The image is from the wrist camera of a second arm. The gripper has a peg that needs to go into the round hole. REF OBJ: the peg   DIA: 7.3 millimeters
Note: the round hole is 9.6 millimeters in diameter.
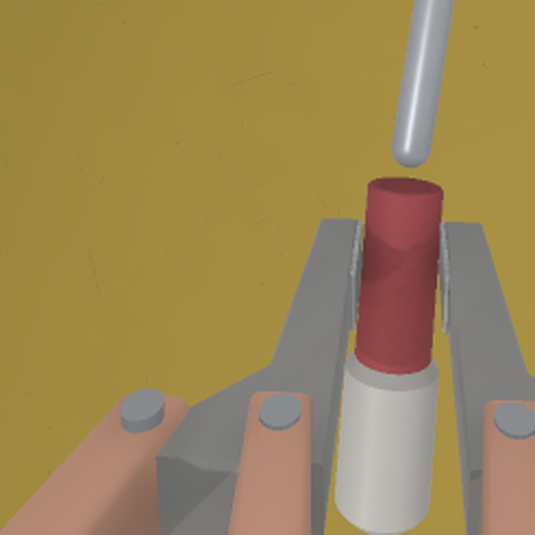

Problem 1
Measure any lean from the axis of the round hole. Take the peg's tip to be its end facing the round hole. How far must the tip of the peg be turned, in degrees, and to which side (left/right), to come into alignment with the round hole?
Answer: 5 degrees, right
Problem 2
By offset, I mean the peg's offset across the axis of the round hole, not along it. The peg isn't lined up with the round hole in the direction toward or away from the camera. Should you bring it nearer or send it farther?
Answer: Nearer
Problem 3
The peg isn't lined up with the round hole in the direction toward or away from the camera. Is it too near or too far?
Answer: Too far
